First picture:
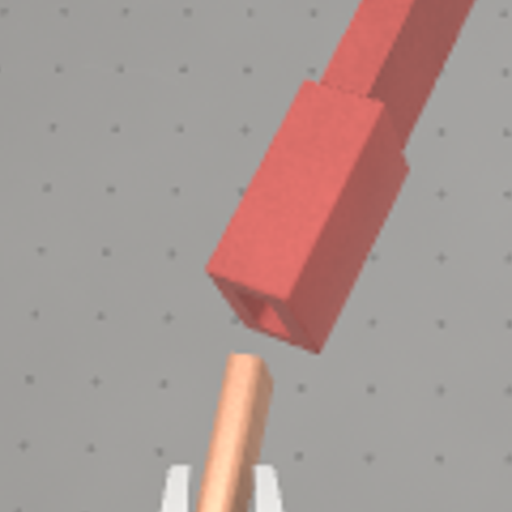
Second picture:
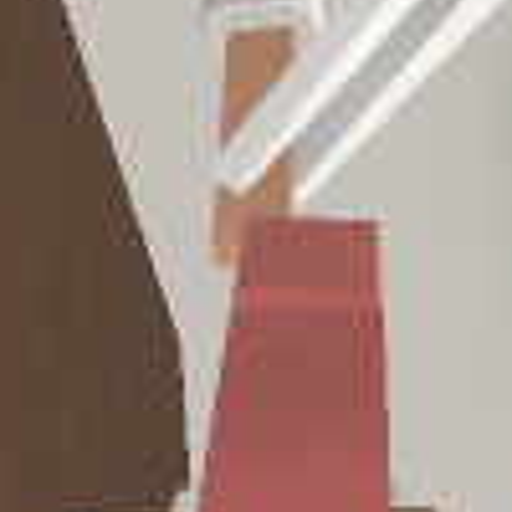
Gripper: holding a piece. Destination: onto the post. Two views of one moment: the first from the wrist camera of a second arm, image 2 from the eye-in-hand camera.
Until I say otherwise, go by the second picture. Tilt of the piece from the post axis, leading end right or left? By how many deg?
Right, 2°
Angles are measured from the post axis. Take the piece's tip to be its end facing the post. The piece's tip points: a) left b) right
b
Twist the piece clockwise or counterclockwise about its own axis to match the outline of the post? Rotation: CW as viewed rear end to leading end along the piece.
Counterclockwise
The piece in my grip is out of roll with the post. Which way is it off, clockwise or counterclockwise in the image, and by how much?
Clockwise, by 7°.
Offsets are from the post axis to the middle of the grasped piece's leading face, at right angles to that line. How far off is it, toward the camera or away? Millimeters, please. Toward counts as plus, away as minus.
+2 mm
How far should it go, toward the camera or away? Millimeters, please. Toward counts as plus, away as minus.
-2 mm
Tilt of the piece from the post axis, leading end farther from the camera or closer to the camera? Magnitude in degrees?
Farther, 15°
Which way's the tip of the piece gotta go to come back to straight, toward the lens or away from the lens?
Toward
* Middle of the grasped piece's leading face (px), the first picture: x=263, y=314
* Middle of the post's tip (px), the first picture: x=251, y=368
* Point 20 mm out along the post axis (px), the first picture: x=287, y=193
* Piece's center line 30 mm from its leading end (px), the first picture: x=387, y=67
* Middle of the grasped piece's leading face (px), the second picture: x=311, y=256
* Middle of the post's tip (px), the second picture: x=253, y=254
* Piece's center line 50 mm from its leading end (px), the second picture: x=299, y=452
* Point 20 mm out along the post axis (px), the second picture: x=249, y=362
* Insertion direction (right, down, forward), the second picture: [0.02, -0.49, 0.87]
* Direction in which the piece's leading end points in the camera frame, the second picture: [0.04, -0.24, 0.97]
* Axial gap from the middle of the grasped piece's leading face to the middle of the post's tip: 4 mm
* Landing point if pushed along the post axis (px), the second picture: x=311, y=237
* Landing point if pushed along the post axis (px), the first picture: x=256, y=349
